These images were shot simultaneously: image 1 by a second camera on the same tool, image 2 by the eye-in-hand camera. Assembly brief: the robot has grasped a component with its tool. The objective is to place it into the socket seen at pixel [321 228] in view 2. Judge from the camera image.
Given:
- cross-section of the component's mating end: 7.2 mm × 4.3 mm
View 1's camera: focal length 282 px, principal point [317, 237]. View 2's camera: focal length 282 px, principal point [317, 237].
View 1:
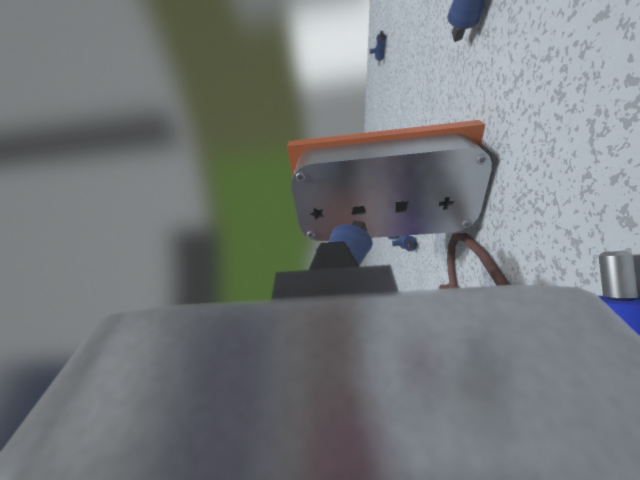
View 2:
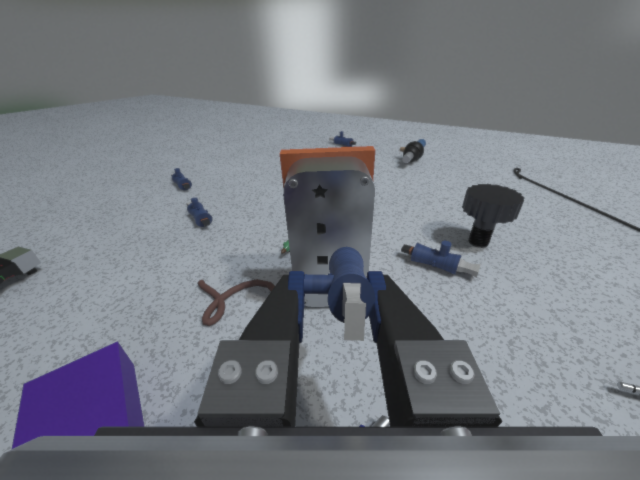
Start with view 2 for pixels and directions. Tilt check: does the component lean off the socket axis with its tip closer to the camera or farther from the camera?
Farther
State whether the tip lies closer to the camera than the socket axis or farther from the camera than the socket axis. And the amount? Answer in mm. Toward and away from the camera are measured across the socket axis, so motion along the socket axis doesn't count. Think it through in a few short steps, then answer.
View 2: tip at [345, 259], socket at [321, 228]
View 1: tip at [359, 224], socket at [358, 210]
Let g be the gap along the axis, d the offset away from view 2's camera, and s the offset to the right in view 2
s ≈ 10.4 mm
In view 2 it looks 13.6 mm out along the axis: 0.53 g + 0.85 d - 0.06 s = 13.6
In view 1 it looks -0.4 mm across the axis (right is positive): 1.0 d + 0.01 s = -0.4
Solving: g = 27.6 mm, d = -0.5 mm
Answer: Closer, 0.5 mm
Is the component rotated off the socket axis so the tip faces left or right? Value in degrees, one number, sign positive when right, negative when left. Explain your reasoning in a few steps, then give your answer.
Tip at [345, 259]
50 mm back along its center line: [353, 313]
If it were straight, that would be at [358, 364]
The difference has a component of 3.0 px left
At about 3.56 px/mm, that's 3.0 / 3.56 = 0.8 mm
Its tail end leans asin(0.8 / 50) = 1° that way, so its tip points right
Answer: 1
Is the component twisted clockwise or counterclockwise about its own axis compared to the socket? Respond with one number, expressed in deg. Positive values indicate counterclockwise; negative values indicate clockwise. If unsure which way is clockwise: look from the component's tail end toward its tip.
-2
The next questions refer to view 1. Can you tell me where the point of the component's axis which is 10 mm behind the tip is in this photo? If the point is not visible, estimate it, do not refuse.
[351, 240]
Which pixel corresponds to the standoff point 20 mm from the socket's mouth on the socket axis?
[361, 234]
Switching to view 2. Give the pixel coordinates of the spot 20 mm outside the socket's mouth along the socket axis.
[321, 251]
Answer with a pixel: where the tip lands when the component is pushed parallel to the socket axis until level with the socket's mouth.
[341, 226]
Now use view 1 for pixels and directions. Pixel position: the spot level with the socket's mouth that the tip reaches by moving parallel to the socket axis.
[355, 192]
